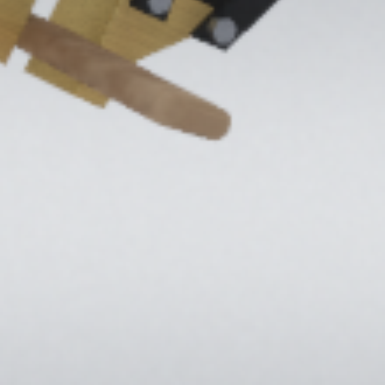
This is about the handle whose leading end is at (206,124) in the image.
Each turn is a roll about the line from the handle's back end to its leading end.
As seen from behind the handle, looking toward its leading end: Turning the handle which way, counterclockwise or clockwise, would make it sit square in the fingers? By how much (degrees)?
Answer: counterclockwise, 6 deg
